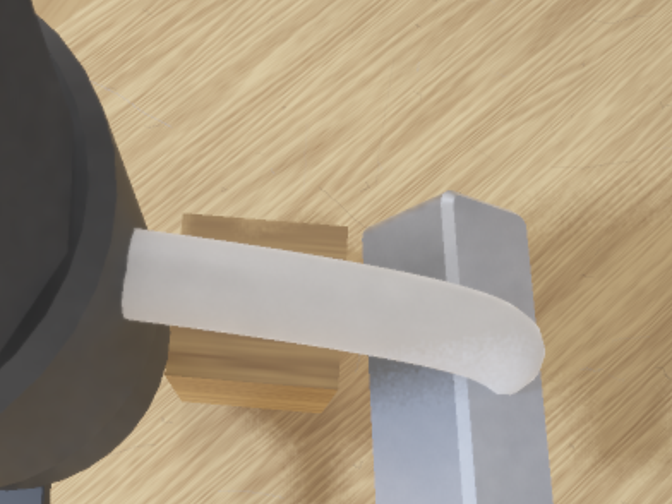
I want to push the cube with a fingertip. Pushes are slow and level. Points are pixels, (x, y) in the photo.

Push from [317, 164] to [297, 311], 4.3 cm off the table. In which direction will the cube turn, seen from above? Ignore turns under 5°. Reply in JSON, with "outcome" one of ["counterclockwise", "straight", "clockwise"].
{"outcome": "clockwise"}
